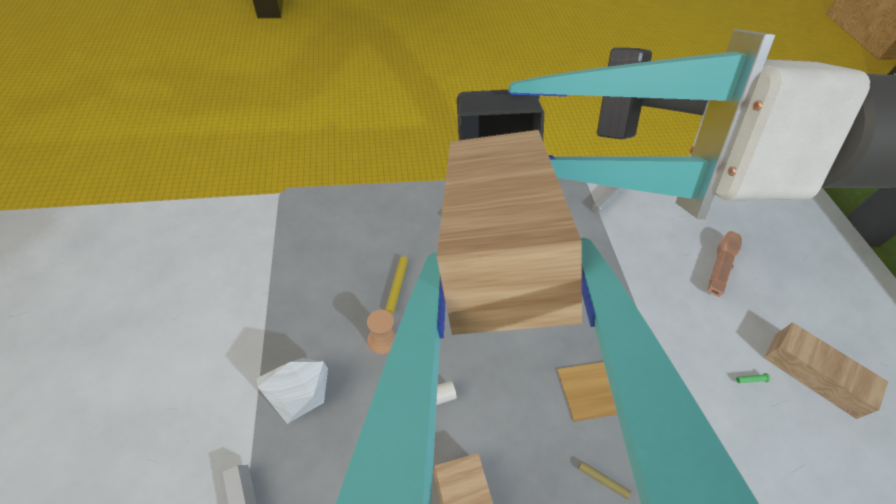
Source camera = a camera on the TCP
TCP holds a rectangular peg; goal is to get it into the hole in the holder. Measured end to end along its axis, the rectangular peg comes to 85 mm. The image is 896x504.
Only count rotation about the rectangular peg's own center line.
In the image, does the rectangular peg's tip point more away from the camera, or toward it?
away
